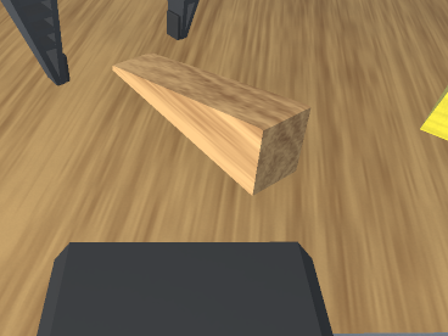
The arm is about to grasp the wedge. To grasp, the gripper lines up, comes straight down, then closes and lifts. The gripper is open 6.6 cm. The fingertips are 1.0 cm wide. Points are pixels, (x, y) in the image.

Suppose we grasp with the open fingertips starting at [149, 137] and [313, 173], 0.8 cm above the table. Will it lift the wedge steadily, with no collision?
No.
